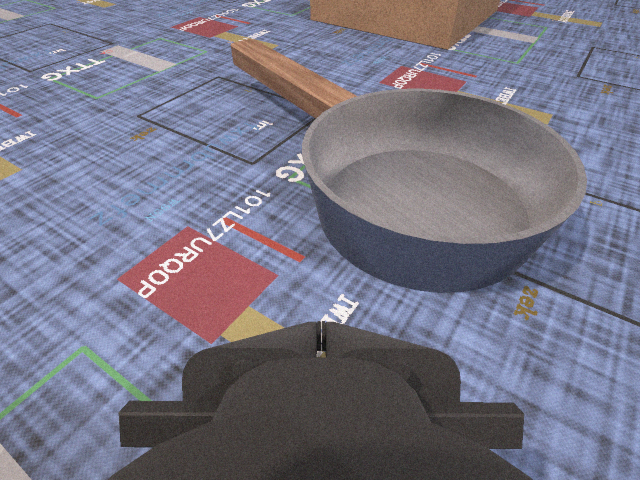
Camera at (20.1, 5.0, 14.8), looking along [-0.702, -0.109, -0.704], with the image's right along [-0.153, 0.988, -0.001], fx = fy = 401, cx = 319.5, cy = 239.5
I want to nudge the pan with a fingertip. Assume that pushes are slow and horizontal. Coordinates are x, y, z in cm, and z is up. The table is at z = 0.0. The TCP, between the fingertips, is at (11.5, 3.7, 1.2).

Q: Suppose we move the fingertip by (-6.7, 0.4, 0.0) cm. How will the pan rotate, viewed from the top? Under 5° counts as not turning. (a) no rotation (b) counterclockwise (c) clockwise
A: c

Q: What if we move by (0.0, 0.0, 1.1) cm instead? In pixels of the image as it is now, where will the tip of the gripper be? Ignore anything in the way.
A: (321, 312)
